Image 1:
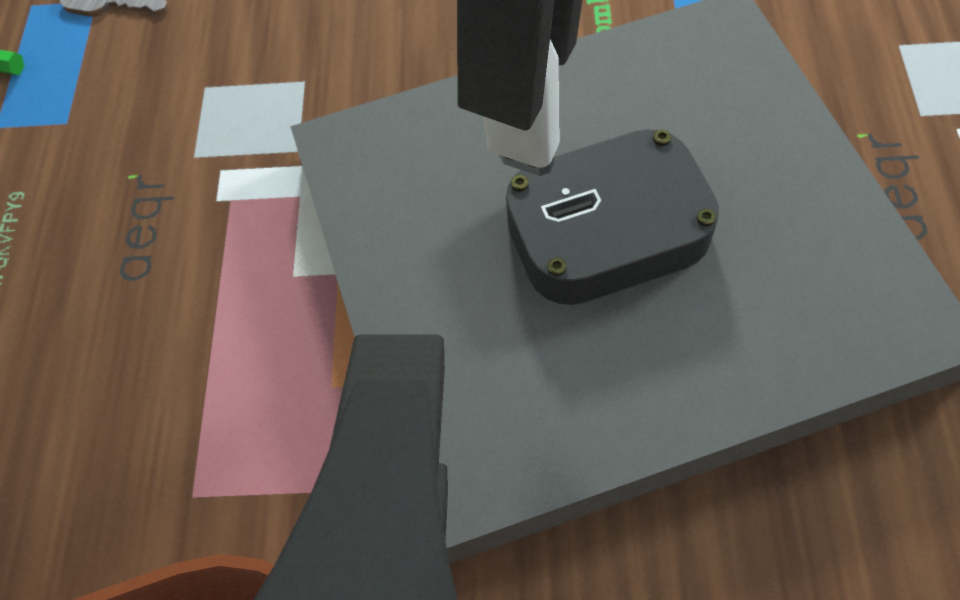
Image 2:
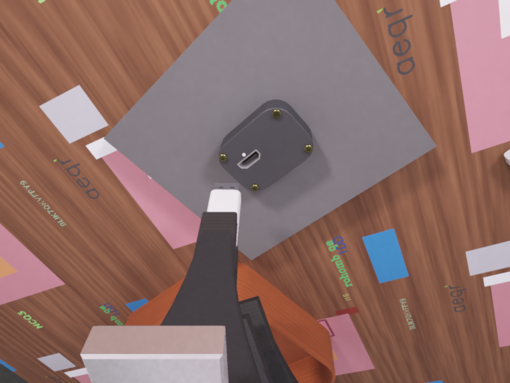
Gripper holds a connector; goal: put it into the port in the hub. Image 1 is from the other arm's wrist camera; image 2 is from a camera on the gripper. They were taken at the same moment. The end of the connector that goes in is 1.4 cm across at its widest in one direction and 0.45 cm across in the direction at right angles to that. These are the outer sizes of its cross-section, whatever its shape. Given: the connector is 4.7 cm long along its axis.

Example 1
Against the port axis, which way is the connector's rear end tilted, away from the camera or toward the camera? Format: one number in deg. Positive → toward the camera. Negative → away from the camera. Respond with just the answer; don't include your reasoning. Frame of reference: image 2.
-5.8

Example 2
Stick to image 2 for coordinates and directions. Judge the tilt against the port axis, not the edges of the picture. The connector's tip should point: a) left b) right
b

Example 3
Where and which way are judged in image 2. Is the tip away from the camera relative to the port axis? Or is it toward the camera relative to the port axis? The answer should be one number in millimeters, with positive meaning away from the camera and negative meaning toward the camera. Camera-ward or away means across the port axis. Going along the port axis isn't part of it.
7.2

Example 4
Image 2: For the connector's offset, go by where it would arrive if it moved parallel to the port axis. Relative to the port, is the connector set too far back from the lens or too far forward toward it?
Too far back from the lens, 7.2 mm.

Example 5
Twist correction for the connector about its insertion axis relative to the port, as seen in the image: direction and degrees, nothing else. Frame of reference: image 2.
counterclockwise 42.6°

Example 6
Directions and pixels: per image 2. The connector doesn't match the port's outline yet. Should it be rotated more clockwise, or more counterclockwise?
It should be rotated more counterclockwise.
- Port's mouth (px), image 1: [572, 206]
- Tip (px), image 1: [524, 163]
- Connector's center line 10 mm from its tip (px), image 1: [523, 141]
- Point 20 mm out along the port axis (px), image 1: [574, 161]
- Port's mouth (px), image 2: [249, 160]
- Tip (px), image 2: [227, 185]
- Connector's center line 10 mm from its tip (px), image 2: [225, 197]
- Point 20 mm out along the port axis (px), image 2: [247, 177]
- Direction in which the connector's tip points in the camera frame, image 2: [0.04, -0.65, 0.76]
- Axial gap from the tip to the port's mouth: 20.7 mm
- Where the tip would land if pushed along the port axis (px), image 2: [231, 167]
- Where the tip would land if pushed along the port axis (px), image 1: [526, 209]
